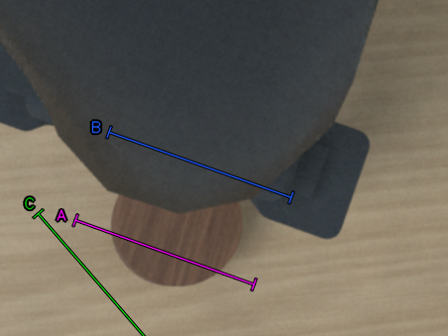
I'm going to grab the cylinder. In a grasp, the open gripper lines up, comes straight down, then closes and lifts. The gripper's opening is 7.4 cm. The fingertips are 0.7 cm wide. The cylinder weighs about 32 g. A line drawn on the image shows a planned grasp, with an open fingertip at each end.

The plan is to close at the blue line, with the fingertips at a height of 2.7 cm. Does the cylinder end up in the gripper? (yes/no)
no
